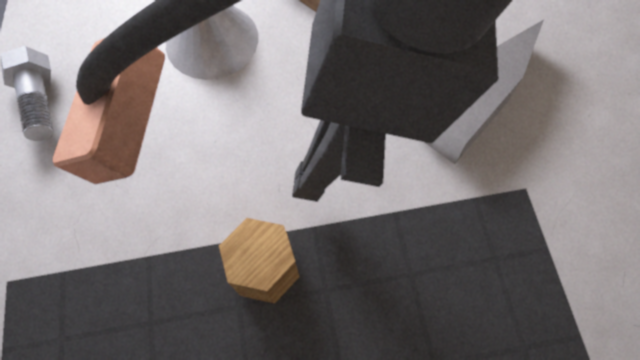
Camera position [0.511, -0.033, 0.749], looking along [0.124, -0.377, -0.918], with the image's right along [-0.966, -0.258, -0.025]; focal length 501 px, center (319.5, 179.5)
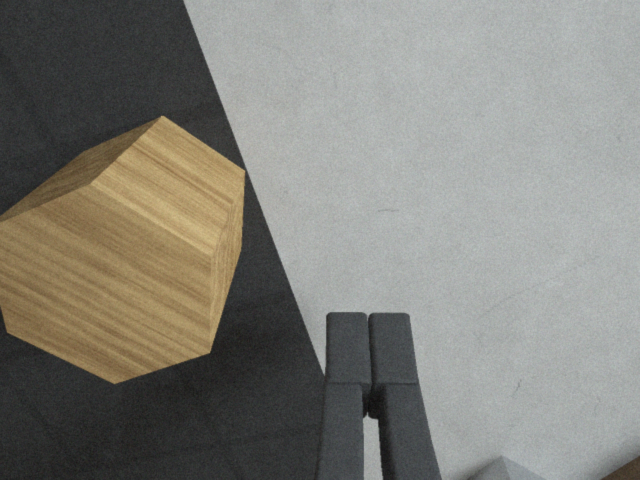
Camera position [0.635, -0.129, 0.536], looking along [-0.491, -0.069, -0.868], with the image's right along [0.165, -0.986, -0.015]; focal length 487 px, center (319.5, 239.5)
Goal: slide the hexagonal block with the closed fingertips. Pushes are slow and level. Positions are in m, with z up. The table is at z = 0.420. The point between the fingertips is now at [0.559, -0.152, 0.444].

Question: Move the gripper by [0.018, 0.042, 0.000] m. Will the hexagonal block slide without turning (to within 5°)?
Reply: No

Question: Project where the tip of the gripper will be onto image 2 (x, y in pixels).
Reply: [193, 245]

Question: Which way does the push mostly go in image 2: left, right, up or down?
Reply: left

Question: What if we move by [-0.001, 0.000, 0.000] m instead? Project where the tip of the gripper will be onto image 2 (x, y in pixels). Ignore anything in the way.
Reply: [364, 337]

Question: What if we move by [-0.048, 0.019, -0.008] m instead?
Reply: [270, 427]

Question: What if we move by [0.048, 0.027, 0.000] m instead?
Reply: [279, 121]

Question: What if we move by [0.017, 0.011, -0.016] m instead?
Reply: [334, 235]

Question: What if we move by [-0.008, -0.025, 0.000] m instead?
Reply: [454, 370]

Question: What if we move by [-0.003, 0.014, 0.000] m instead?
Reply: [307, 333]
